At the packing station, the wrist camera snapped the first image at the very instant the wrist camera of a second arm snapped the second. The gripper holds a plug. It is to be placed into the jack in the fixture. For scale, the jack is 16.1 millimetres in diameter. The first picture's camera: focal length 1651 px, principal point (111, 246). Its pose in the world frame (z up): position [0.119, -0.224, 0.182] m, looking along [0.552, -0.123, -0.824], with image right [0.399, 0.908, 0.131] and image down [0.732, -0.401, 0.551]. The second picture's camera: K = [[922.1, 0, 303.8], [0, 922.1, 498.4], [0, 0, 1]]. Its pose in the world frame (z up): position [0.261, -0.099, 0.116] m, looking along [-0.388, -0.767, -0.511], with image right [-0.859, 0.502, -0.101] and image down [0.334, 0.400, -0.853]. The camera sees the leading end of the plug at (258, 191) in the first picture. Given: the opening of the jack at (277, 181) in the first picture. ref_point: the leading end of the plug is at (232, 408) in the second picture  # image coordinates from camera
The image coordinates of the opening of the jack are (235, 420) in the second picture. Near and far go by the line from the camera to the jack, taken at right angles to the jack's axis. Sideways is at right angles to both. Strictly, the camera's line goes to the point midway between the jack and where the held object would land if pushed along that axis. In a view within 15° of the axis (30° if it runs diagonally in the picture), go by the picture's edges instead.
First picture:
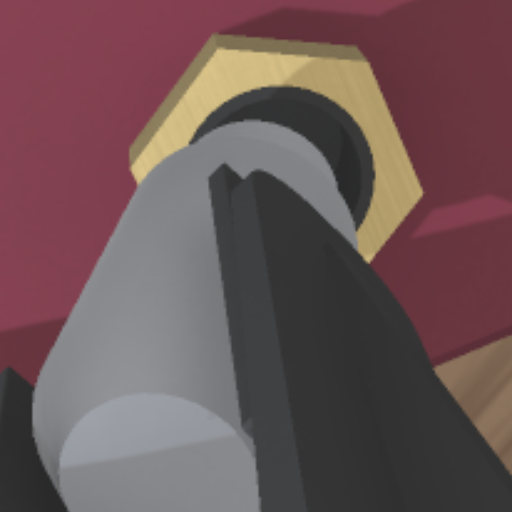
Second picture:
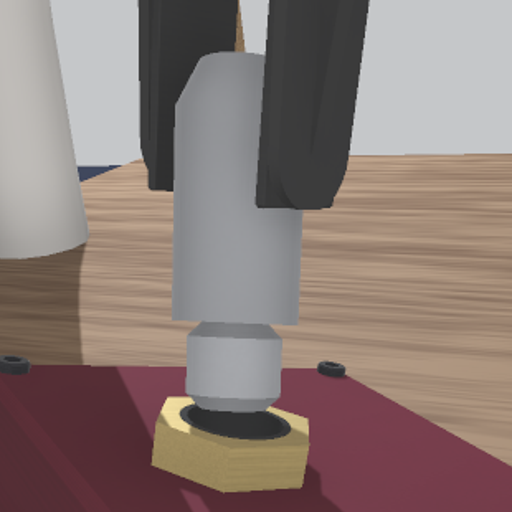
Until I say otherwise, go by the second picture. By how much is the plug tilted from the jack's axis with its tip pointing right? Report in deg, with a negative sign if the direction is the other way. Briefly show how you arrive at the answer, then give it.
Tip at (232, 408)
50 mm back along its center line: (241, 88)
If it were straight, that would be at (278, 82)
The difference has a component of 36.9 px left
At about 6.66 px/mm, that's 36.9 / 6.66 = 5.5 mm
Its rear end leans asin(5.5 / 50) = 6° that way, so its tip points right
Final answer: 6

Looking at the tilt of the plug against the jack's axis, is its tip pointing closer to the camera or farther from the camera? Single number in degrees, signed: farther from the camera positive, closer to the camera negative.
-12

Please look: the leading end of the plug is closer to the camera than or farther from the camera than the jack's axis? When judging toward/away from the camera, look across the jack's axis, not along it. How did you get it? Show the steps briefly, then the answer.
The second picture: tip at (232, 408), jack at (235, 420)
The first picture: tip at (258, 191), jack at (277, 181)
Let g be the gap along the axis, d the offset away from the second picture's camera, and s the offset to the right in the second picture
s ≈ -0.7 mm
In the second picture it looks 1.9 mm out along the axis: 0.95 g + 0.3 d = 1.9
In the first picture it looks -2.0 mm across the axis (right is positive): -0.9 d + 0.43 s = -2.0
Solving: g = 1.4 mm, d = 1.9 mm
Final answer: farther

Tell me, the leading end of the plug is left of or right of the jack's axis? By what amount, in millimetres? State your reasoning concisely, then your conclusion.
Tip at (232, 408), jack at (235, 420)
Gap along the axis ≈ 1.3 mm
Pushed straight in, it lands at (231, 416)
Its miss has a component of 4.5 px left
Scale that way ≈ 6.06 px/mm
Offset = 4.5 / 6.06 = 0.7 mm
Final answer: left, 0.7 mm
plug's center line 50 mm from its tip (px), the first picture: (167, 457)
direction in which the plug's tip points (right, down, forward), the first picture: [0.20, -0.39, 0.90]
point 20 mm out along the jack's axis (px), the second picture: (252, 299)
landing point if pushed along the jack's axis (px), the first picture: (256, 187)
